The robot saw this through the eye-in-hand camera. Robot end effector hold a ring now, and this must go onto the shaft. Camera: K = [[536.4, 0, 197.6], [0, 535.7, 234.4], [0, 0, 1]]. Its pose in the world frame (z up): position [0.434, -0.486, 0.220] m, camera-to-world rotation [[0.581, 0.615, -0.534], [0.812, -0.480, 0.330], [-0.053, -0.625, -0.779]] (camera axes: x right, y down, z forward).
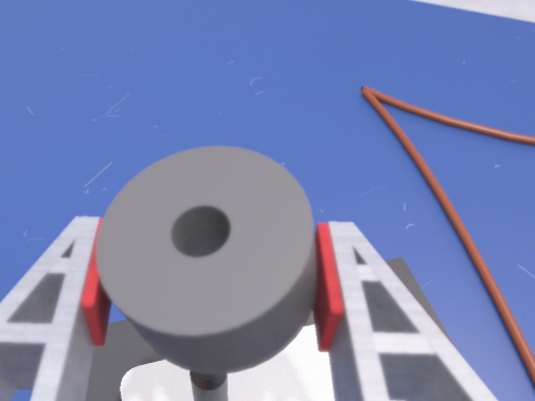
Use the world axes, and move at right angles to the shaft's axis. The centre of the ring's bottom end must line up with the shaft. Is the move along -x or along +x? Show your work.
Move right ≈ -4.2 mm, along [0.55, 0.83, 0.00]
Move farther from the camera ≈ 0.3 mm, along [-0.83, 0.55, 0.00]
x: -4.2 × 0.55 + 0.3 × -0.83 = -2.6 mm
Answer: -x
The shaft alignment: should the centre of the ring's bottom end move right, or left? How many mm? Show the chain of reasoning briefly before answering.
Lower end at (221, 282), shaft at (208, 369)
Gap along the axis ≈ 41.1 mm
Pushed straight on, it lands at (224, 369)
Its miss has a component of 15.9 px right
Scale that way ≈ 3.8 px/mm
Offset = 15.9 / 3.8 = 4.2 mm
Answer: left, 4.2 mm
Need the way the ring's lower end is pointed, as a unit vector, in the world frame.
[0.01, 0.19, -0.98]
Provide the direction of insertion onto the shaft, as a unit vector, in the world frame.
[0.00, 0.00, -1.00]
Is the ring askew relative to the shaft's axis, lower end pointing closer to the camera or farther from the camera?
farther
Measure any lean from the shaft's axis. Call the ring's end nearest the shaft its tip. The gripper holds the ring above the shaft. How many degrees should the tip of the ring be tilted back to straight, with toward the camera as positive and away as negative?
+6°
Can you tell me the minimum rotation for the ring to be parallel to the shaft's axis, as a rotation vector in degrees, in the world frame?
[-11, 0, 0]
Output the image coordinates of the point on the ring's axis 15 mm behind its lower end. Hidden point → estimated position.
(206, 244)
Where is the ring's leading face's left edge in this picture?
(131, 294)
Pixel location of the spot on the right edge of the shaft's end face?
(219, 368)
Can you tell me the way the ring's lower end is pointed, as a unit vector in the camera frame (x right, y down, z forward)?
[0.21, 0.52, 0.82]
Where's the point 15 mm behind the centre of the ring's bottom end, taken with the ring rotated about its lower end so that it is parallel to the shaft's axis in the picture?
(219, 236)
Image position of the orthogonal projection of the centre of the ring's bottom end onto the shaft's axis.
(200, 282)
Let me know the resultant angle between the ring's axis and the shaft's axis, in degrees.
11 degrees
